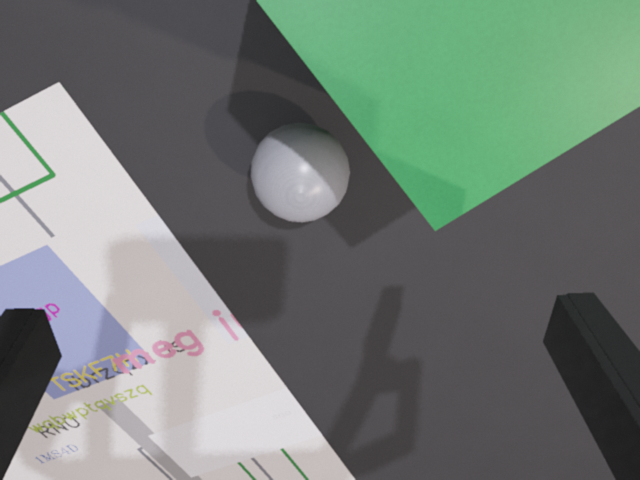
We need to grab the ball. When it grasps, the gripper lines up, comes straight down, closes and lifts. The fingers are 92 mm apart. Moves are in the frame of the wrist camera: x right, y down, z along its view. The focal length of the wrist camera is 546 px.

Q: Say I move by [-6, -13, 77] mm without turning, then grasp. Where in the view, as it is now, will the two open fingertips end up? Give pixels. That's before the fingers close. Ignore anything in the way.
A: [153, 251] and [433, 244]

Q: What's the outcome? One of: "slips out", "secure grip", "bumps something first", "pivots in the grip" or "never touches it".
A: never touches it
